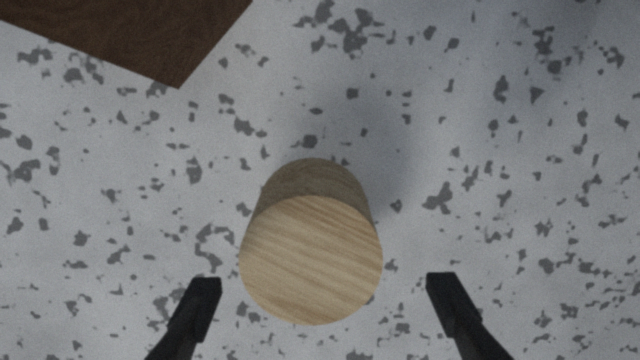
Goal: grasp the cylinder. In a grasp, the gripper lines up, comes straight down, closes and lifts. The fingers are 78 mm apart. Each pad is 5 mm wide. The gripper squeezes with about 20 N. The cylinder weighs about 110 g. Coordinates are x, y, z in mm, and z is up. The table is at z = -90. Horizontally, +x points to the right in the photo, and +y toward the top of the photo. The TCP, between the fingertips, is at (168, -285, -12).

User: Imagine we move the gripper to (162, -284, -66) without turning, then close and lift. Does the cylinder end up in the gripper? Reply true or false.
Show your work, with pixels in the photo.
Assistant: Open fingertips: (231, 226) and (387, 223)
Their height above the table: 24 mm
Way in: clear.
The fingers overlap it by 37 mm from their tips.
Width at the pads: 60 mm
Once gripped, the pads press on it head-on.
Weight: about 110 g
Center of mass: (311, 233), 2 mm horizontally from the middle of where it's gripped
The pads can hold that.
Answer: true
